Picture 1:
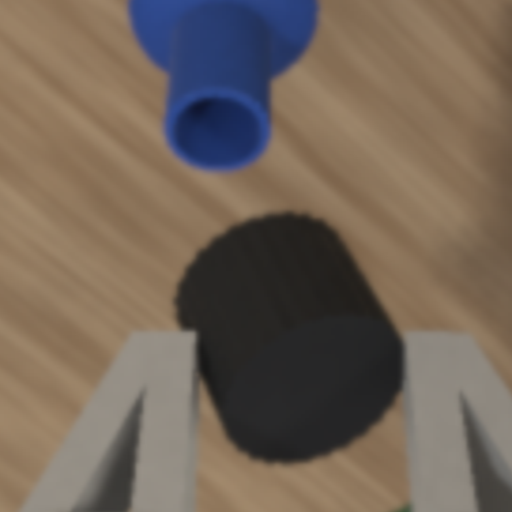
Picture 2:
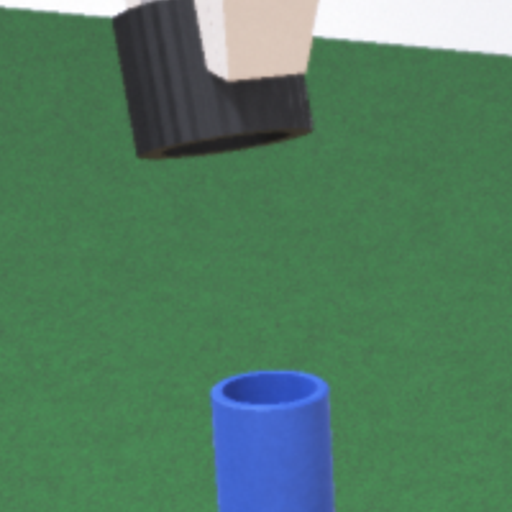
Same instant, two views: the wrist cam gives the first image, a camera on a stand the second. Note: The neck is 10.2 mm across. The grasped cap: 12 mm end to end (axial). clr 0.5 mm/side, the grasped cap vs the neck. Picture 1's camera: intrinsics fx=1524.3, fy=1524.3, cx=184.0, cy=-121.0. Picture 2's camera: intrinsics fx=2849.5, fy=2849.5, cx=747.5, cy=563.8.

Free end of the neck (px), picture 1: (217, 131)
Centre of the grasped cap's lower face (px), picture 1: (262, 284)
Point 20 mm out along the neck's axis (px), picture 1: (209, 285)
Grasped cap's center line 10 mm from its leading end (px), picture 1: (307, 373)
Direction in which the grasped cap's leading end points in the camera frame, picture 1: [-0.31, -0.46, 0.83]
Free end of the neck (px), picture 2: (270, 388)
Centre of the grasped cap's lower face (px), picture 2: (225, 144)
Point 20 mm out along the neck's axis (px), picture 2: (257, 166)
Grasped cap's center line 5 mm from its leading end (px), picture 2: (215, 86)
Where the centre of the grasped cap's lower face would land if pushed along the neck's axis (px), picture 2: (240, 376)
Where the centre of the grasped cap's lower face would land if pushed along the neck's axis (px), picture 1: (263, 121)
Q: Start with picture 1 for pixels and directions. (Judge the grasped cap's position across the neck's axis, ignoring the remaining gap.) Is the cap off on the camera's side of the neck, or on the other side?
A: the camera's side
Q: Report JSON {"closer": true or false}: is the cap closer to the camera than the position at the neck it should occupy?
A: {"closer": true}
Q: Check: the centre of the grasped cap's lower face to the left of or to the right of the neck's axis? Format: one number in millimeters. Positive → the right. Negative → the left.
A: +4.3
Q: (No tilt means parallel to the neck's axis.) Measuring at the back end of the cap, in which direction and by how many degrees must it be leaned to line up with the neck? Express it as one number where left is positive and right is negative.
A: +21°
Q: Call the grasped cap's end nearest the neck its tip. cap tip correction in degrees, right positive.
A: 21
